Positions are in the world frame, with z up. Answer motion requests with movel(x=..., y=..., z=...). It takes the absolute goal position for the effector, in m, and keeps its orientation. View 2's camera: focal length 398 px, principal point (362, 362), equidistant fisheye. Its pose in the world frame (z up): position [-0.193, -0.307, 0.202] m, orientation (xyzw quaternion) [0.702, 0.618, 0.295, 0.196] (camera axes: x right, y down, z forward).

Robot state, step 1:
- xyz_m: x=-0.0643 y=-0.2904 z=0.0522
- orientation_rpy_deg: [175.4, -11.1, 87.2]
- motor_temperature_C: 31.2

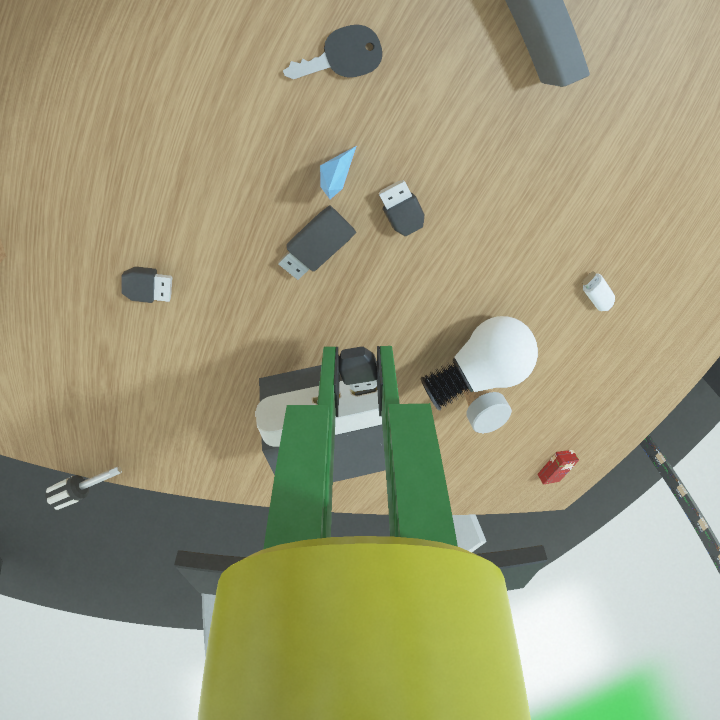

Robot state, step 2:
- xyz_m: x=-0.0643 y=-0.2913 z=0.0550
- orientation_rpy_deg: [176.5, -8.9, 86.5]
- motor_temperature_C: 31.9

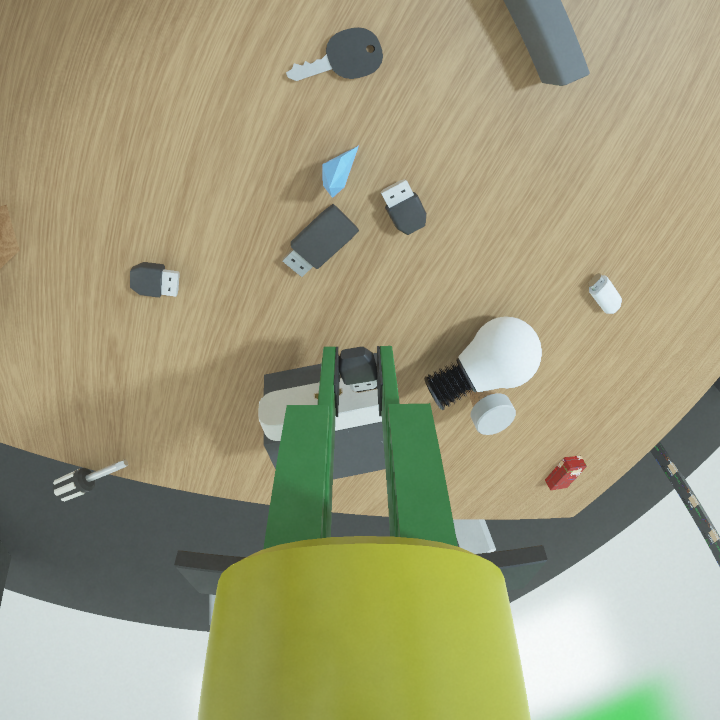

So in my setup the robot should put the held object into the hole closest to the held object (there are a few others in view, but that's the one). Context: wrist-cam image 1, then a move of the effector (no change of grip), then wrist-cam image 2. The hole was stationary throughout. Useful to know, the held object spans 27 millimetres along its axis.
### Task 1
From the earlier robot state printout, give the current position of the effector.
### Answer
x=-0.0643 y=-0.2913 z=0.0550
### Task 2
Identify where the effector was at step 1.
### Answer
x=-0.0643 y=-0.2904 z=0.0522
